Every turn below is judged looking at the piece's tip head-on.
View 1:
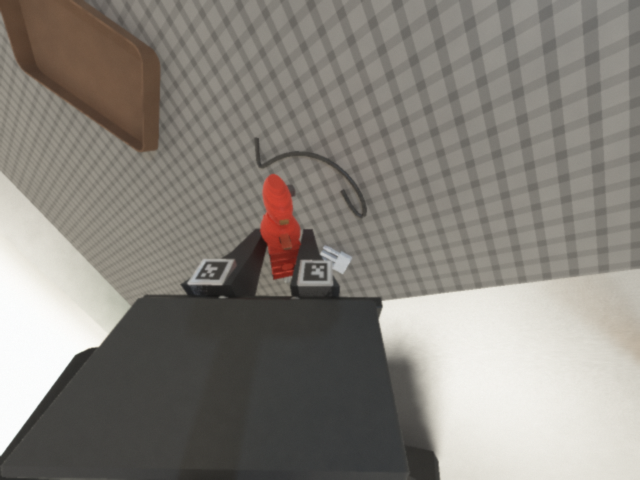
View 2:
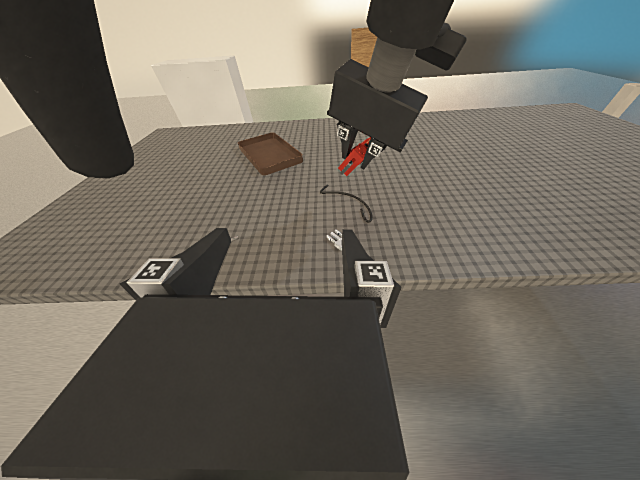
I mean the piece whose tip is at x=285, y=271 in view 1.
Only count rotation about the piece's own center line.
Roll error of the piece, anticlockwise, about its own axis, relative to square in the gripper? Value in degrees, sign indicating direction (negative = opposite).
-19
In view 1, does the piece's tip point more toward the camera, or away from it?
Away
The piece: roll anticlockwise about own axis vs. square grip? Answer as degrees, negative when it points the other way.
-19
